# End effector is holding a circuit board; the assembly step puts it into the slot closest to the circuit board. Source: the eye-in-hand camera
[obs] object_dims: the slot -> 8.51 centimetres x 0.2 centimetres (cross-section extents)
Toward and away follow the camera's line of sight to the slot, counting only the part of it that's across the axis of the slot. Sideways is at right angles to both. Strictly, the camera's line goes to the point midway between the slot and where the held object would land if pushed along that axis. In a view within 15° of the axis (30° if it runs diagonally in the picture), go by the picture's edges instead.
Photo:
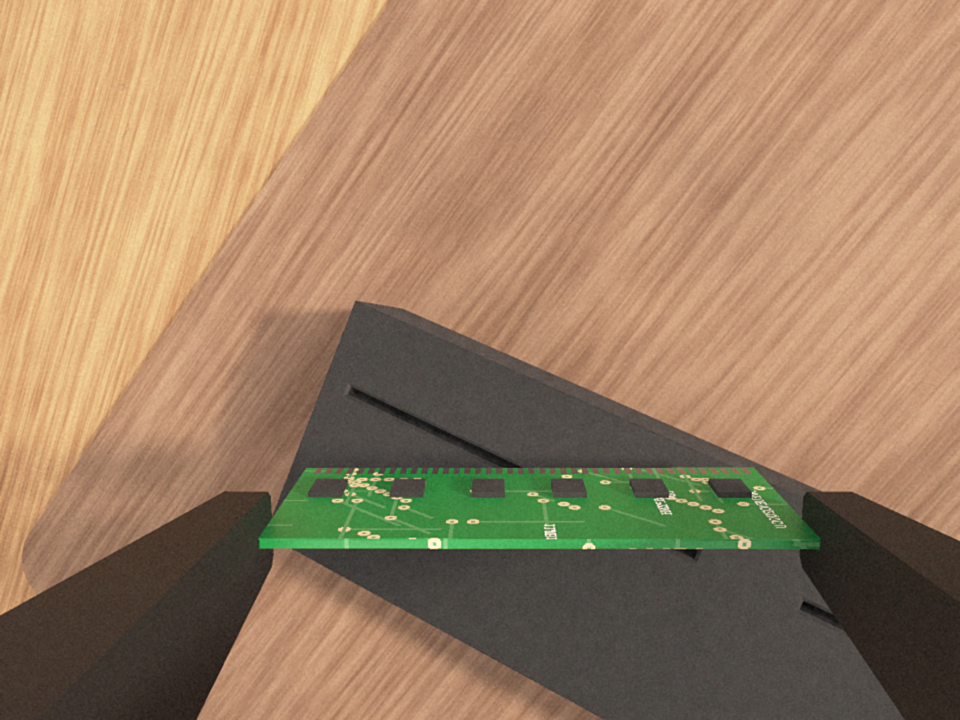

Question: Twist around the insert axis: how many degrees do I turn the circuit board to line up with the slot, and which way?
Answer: 22°, clockwise
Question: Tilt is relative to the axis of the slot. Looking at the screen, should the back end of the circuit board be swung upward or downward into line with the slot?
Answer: upward
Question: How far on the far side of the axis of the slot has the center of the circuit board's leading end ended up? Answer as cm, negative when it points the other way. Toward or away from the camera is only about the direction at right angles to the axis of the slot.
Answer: -1.02
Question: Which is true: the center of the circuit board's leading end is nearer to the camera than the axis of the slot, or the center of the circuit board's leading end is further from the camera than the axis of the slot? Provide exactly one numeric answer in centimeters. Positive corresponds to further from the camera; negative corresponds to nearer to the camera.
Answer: -1.02
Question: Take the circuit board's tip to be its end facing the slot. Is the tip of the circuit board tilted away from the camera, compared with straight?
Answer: Yes
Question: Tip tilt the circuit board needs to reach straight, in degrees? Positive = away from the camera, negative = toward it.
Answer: -11°
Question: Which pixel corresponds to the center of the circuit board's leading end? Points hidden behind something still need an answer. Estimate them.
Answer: (529, 471)
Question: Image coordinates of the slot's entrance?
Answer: (511, 467)
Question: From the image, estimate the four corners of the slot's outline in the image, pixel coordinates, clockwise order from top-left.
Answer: (355, 389), (690, 547), (686, 556), (352, 397)
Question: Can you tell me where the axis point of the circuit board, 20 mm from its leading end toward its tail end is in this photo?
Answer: (533, 507)
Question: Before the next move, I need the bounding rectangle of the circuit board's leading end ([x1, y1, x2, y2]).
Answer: [317, 467, 743, 475]
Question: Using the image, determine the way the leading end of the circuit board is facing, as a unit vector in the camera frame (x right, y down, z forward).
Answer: [0.02, -0.18, 0.98]
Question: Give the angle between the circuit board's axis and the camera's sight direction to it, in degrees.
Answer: 18
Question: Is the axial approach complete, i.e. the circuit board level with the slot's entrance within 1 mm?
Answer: No
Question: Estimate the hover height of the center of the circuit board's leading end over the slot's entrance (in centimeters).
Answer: 2.36
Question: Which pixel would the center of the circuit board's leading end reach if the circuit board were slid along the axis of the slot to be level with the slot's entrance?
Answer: (557, 460)
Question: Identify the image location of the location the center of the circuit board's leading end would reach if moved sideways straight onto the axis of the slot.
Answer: (478, 480)
